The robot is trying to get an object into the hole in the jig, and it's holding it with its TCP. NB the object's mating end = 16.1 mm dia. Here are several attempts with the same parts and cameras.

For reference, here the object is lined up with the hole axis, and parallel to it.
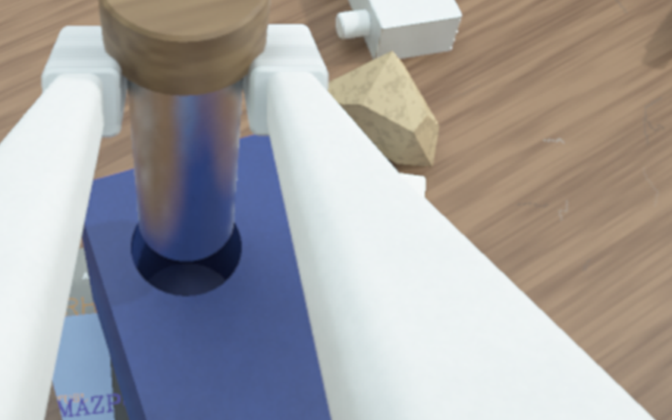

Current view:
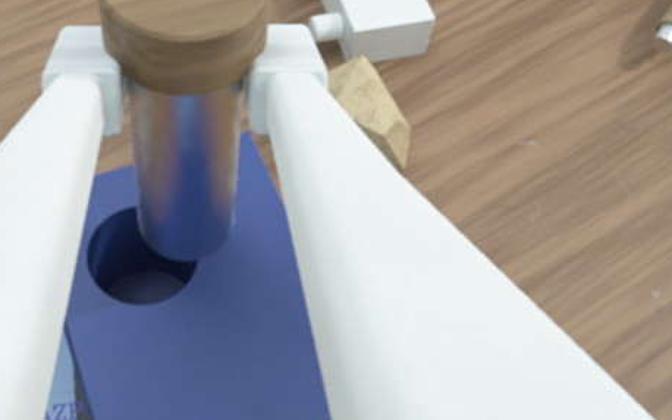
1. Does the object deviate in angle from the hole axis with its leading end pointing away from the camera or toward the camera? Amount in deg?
0°
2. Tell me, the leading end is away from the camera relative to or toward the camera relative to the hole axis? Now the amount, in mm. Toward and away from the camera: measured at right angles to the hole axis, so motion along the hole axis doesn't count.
Away, 1.3 mm
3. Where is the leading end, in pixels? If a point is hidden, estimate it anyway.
(186, 222)

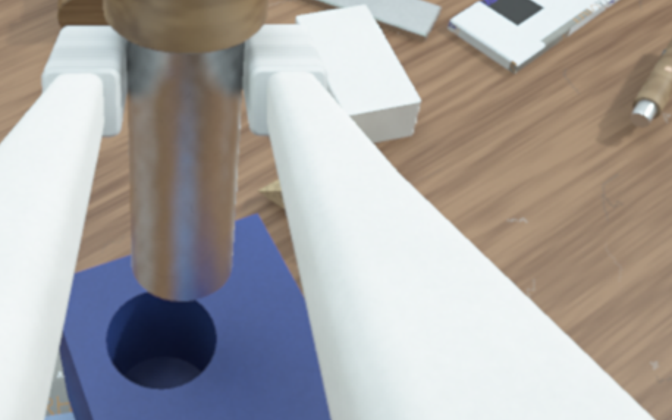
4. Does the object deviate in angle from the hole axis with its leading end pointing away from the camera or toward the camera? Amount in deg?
Toward, 11°
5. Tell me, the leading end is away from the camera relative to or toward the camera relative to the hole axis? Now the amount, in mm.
Toward, 0.3 mm
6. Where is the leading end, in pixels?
(181, 269)

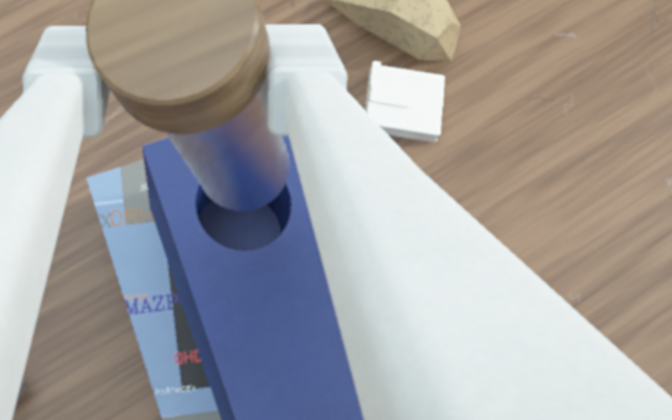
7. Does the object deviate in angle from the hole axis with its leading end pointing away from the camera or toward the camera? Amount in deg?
Away, 3°
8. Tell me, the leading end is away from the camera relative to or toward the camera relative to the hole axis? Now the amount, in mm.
Toward, 2.5 mm
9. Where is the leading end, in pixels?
(244, 168)

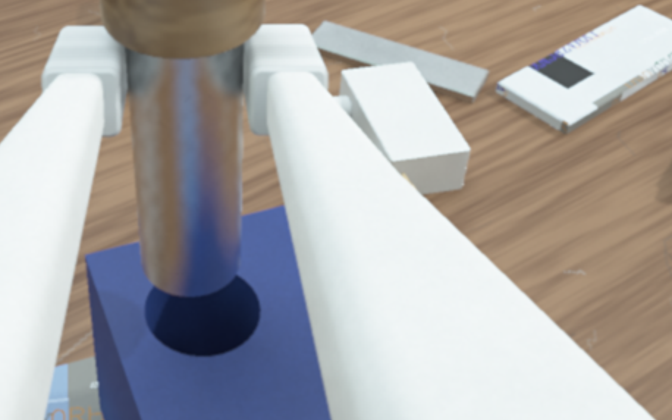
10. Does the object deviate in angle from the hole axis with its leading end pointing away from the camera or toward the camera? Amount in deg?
0°
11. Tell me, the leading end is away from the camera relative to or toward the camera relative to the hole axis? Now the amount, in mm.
0.0 mm
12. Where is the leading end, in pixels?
(191, 264)

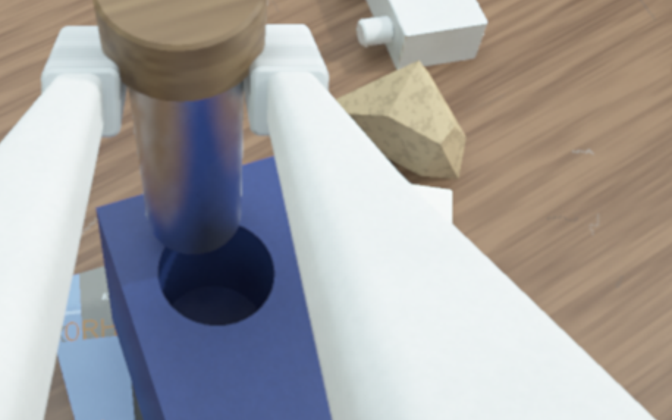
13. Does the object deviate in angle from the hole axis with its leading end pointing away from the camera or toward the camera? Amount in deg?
Away, 2°
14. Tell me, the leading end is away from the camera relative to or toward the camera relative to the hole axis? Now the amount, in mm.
Away, 8.9 mm
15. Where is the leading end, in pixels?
(194, 215)

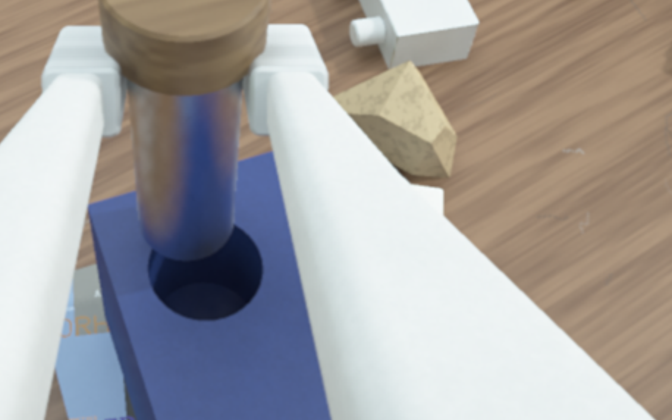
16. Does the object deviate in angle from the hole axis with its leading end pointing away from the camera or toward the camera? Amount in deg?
0°
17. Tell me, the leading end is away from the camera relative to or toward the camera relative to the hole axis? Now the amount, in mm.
Away, 5.8 mm
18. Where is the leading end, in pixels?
(186, 222)

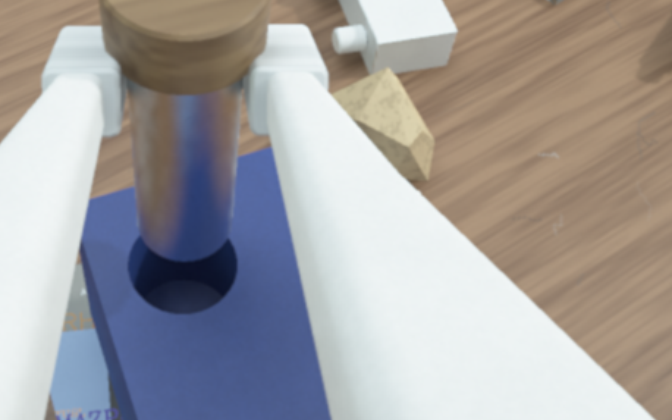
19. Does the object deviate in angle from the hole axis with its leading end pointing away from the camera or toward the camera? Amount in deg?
0°
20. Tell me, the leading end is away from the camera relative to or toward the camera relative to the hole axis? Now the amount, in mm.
Away, 1.1 mm
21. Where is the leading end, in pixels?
(184, 223)
